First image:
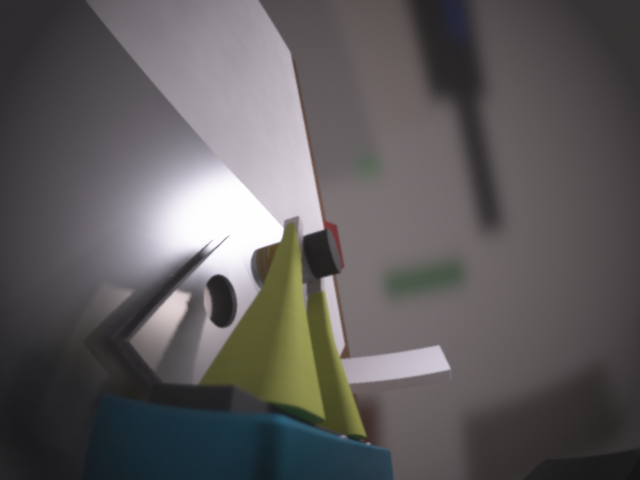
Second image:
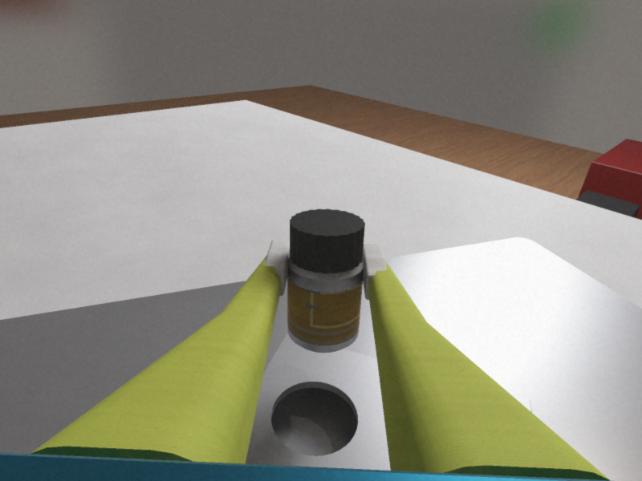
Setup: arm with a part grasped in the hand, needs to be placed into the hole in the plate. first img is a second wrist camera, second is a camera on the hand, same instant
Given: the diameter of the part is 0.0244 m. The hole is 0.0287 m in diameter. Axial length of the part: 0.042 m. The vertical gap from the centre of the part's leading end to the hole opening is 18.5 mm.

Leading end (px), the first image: (260, 271)
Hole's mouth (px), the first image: (221, 301)
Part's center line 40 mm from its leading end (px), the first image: (331, 251)
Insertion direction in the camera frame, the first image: [-0.95, 0.19, 0.24]
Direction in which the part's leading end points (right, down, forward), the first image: [-0.94, 0.28, 0.19]
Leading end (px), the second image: (322, 334)
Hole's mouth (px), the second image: (314, 415)
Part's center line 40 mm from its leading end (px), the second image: (327, 227)
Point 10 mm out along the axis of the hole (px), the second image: (316, 394)
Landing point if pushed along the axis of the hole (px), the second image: (319, 372)
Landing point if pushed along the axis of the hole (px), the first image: (232, 275)

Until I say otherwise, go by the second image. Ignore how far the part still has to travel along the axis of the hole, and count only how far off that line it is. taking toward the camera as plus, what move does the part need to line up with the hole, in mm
+19 mm

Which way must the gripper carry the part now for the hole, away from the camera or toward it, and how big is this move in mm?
Toward the camera, 19 mm.

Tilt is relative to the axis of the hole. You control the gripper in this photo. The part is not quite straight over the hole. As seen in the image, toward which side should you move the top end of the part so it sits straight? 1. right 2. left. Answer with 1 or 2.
1

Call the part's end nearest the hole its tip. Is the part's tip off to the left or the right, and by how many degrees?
The right, 2°

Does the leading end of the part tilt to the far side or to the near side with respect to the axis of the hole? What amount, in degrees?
Near side, 5°

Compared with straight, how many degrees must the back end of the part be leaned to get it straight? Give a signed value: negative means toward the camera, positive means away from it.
-5°

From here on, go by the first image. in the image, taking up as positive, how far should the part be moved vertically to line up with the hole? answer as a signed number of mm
-13 mm

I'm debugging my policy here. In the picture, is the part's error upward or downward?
Upward
